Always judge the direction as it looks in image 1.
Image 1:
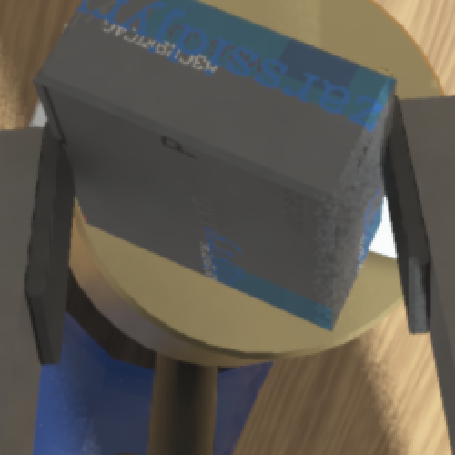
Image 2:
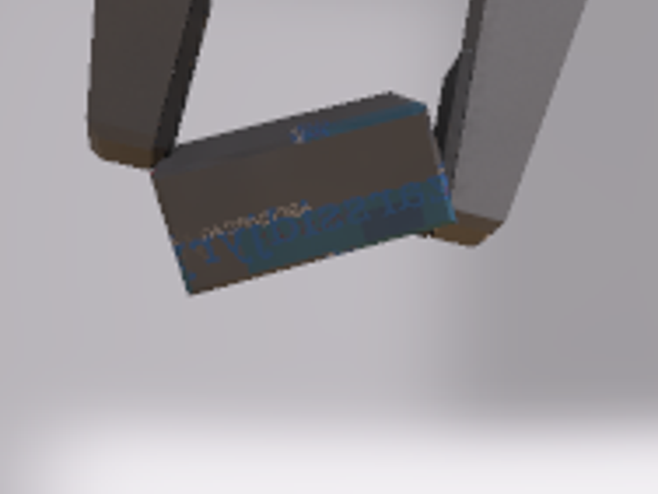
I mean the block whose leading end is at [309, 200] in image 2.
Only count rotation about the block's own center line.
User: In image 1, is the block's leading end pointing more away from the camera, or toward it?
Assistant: away
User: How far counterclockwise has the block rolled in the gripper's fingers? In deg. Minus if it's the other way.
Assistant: -29
